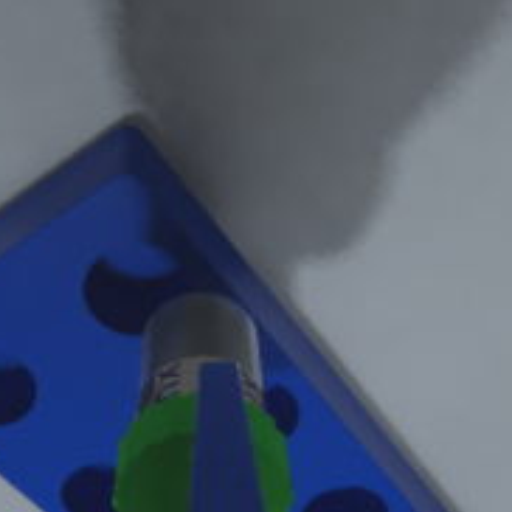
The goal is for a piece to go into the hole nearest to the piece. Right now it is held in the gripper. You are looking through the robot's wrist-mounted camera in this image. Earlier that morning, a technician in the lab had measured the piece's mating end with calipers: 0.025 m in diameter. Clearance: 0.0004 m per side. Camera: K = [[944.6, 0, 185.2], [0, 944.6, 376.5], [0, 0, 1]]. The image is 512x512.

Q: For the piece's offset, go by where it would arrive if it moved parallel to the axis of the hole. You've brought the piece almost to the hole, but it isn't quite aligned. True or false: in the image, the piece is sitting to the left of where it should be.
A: False
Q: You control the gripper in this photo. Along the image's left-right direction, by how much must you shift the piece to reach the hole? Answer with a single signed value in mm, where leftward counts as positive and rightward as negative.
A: +14.0 mm
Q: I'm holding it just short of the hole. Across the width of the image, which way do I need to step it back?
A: To the left.
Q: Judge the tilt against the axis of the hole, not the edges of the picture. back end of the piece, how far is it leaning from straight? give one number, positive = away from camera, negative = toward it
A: -4°
